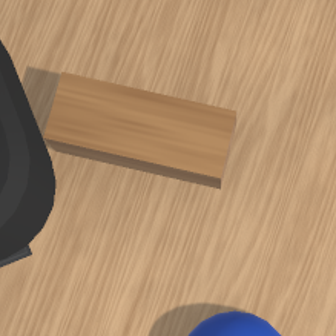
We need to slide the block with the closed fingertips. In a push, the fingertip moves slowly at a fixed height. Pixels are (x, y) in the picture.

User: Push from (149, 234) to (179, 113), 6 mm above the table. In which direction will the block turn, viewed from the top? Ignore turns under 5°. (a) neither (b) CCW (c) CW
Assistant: b
